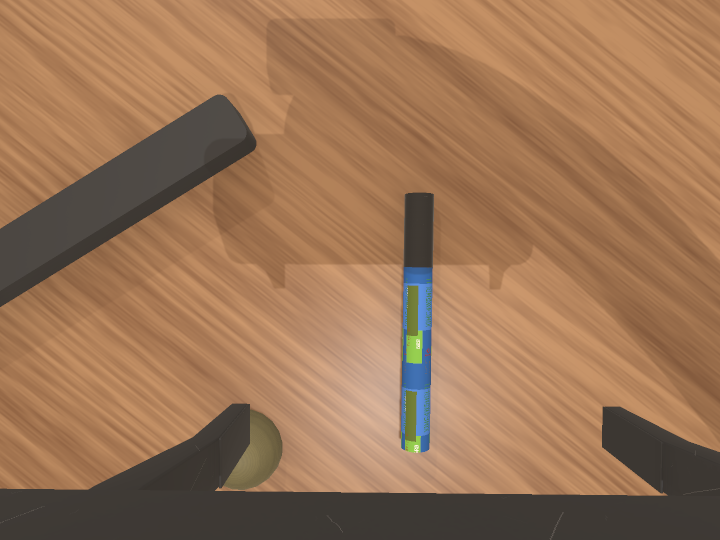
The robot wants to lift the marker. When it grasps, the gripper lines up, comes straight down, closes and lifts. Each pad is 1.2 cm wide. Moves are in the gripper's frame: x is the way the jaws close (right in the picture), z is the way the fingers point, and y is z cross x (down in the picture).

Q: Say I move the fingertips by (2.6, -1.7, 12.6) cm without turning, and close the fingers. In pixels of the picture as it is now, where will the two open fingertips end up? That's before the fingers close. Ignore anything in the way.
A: (348, 320) and (538, 321)

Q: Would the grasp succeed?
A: Yes

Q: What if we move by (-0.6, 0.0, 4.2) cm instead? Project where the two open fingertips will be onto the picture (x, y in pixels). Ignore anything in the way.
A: (259, 387) and (532, 389)

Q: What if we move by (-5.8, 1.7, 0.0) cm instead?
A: (63, 477) and (411, 481)

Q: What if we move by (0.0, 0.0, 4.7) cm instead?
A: (278, 384) and (544, 386)
